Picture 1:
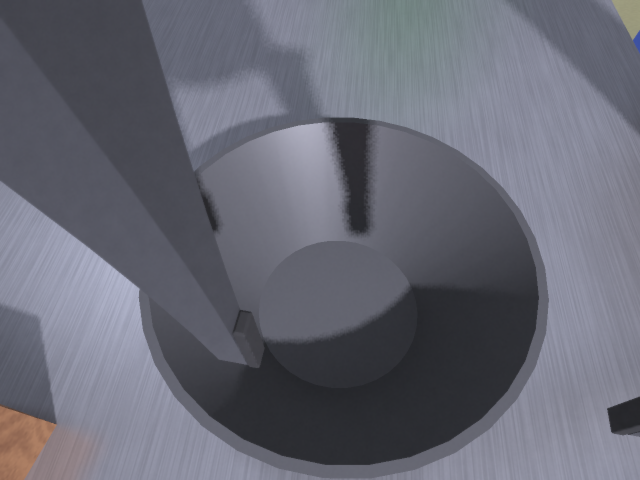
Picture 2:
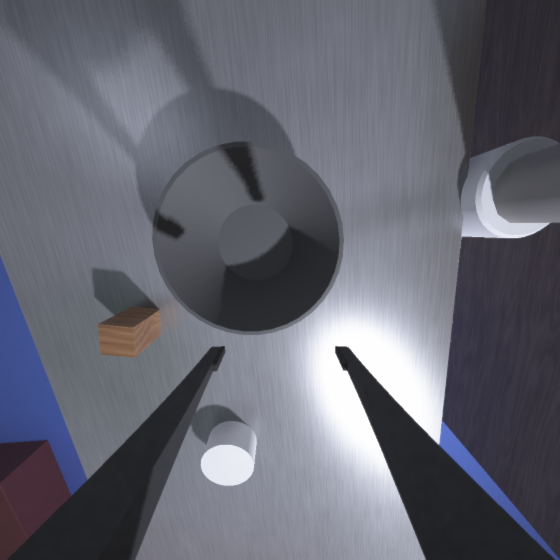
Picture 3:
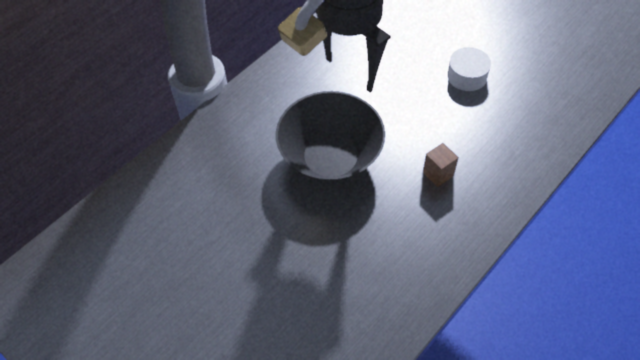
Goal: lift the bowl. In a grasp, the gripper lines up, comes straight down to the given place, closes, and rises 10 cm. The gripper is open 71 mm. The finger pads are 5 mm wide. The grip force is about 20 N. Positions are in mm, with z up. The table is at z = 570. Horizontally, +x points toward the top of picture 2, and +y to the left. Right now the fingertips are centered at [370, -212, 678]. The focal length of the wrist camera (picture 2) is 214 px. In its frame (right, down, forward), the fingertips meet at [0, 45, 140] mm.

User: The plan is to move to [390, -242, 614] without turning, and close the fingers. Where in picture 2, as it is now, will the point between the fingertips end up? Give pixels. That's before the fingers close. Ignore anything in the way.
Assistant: [312, 291]

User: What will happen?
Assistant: It swings in the fingers, since they grip too far from its center of mass.

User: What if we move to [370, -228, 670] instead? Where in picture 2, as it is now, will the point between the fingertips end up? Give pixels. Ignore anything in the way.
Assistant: [303, 342]
